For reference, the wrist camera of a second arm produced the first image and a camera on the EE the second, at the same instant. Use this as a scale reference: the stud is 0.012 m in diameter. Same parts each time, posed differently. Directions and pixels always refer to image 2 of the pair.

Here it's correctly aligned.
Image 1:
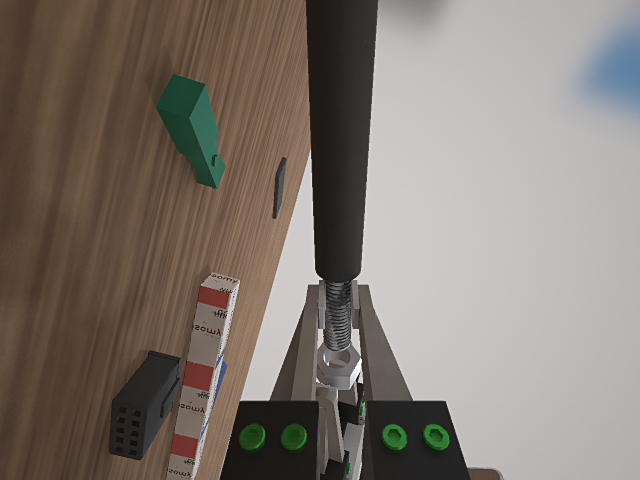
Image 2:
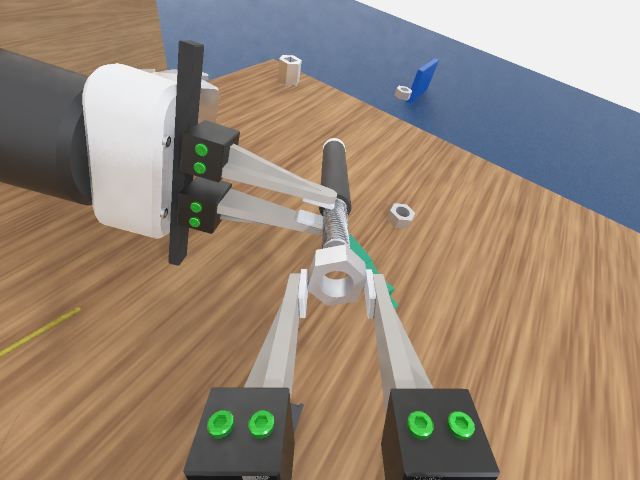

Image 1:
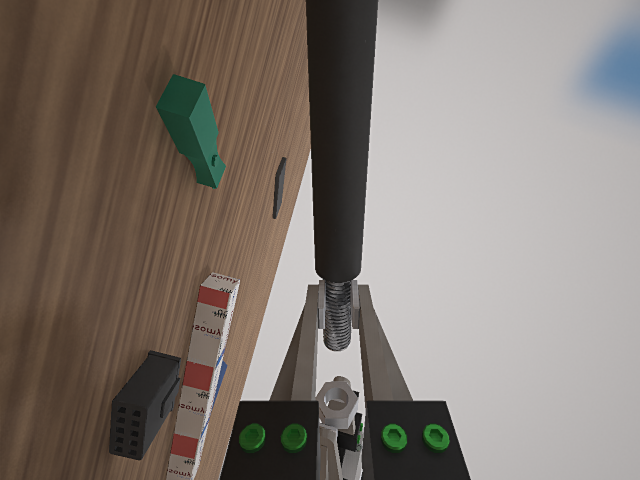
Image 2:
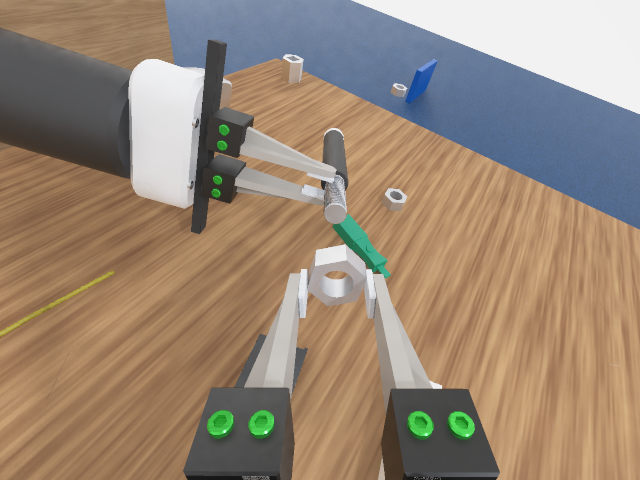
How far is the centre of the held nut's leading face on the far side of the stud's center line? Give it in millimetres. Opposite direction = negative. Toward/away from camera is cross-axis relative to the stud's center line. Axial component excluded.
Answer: -0.1
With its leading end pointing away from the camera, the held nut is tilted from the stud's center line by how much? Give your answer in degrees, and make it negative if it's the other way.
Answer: 0
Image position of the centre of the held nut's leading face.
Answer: (336, 267)
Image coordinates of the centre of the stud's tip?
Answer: (335, 214)
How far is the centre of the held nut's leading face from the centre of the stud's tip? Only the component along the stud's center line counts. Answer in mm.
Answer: 43.6 mm
